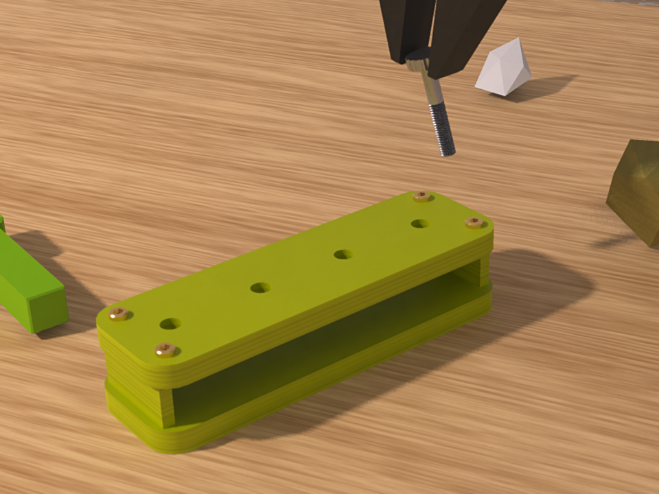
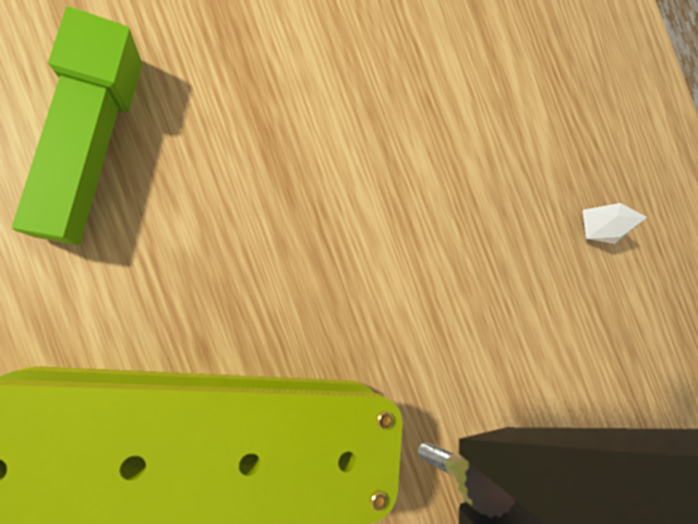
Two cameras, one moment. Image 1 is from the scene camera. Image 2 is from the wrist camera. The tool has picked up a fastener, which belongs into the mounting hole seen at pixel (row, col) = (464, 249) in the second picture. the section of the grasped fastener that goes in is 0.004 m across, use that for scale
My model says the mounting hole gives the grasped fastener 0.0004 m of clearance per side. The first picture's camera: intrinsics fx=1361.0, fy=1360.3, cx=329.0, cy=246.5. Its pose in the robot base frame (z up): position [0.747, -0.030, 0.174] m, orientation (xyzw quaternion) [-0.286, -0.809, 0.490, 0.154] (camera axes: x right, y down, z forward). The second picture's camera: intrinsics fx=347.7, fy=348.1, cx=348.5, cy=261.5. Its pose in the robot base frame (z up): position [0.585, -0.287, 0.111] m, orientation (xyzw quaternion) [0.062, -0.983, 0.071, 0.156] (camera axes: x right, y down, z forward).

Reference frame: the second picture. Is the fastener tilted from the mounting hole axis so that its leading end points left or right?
Right
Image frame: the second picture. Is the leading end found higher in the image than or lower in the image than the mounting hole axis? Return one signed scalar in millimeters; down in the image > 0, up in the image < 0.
-2.4
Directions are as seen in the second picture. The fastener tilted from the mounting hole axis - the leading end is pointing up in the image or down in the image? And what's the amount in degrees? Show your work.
Leading end at (426, 451)
20 mm back along its center line: (470, 472)
If it were straight, that would be at (484, 495)
The difference has a component of 23.3 px up in the image
At about 5.96 px/mm, that's 23.3 / 5.96 = 3.9 mm
Its tail end leans asin(3.9 / 20) = 11° that way, so its leading end points down in the image
Answer: Down, 11 deg
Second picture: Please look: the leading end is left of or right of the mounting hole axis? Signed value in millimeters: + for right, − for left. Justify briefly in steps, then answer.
Leading end at (426, 451), mounting hole at (249, 464)
Gap along the axis ≈ 11.9 mm
Pushed straight in, it lands at (402, 434)
Its miss has a component of 153.4 px right
Scale that way ≈ 3.92 px/mm
Offset = 153.4 / 3.92 = 39.1 mm
Answer: 39.1
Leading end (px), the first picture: (448, 154)
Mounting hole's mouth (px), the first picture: (344, 254)
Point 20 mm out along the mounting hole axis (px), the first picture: (341, 177)
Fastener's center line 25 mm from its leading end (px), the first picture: (426, 59)
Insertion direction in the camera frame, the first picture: [0.03, 0.88, 0.47]
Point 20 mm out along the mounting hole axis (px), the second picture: (254, 513)
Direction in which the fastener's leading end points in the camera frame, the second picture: [-0.19, 0.32, 0.93]
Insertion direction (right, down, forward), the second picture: [-0.32, 0.12, 0.94]
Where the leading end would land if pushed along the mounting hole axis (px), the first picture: (448, 197)
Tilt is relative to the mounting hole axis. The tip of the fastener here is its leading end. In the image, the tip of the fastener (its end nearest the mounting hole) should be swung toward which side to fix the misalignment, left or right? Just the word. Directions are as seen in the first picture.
left
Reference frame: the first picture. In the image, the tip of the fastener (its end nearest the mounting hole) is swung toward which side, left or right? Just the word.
right
